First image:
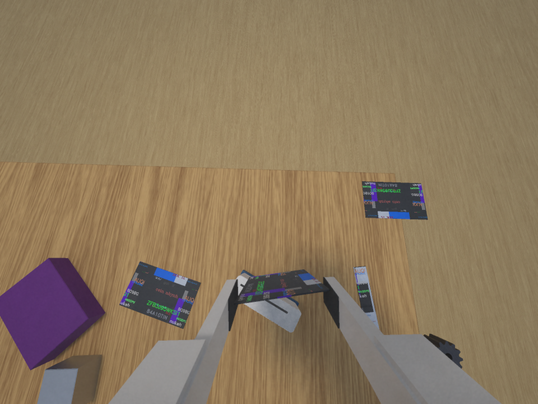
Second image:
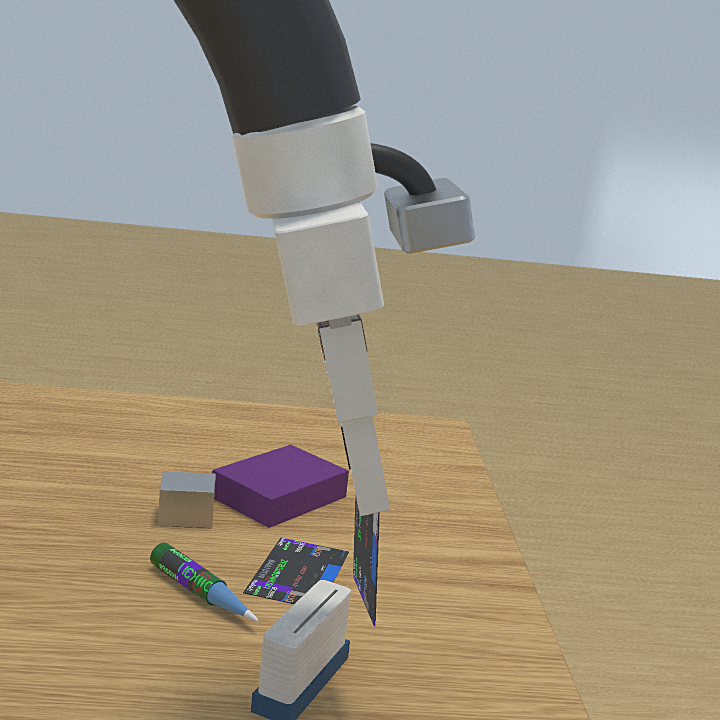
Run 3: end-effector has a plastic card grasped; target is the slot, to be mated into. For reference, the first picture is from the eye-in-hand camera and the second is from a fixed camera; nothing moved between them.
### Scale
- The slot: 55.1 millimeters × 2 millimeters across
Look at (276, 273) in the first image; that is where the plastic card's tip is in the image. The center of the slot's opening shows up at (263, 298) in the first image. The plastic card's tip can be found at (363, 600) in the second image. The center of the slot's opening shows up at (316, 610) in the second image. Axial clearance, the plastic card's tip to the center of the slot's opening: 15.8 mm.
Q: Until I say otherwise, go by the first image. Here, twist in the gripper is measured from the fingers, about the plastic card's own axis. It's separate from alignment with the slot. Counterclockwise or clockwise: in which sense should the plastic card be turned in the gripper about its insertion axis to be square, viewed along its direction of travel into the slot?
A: Clockwise
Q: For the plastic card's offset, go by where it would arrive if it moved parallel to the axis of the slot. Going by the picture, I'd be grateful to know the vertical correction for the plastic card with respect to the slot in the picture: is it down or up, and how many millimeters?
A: Down, 25 mm
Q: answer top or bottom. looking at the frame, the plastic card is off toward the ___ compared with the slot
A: top
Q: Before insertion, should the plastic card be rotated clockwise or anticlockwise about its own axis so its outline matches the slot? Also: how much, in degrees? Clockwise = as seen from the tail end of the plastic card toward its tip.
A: Clockwise, 36.7°
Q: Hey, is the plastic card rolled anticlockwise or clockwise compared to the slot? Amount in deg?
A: Anticlockwise, 36.7°
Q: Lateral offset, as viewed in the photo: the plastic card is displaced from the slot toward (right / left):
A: Right
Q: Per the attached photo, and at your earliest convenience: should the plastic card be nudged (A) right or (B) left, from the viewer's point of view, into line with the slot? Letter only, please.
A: B
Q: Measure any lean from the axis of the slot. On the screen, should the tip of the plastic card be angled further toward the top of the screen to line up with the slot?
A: No
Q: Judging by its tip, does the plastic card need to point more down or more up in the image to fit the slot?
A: down
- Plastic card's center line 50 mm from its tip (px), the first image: (279, 283)
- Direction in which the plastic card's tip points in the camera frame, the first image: [0.00, 0.20, 0.98]
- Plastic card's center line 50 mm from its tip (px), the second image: (366, 521)
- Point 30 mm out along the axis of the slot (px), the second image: (321, 564)
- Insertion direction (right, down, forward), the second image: [-0.11, 0.95, 0.30]
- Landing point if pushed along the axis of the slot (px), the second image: (360, 625)
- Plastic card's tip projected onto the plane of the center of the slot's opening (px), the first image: (276, 272)
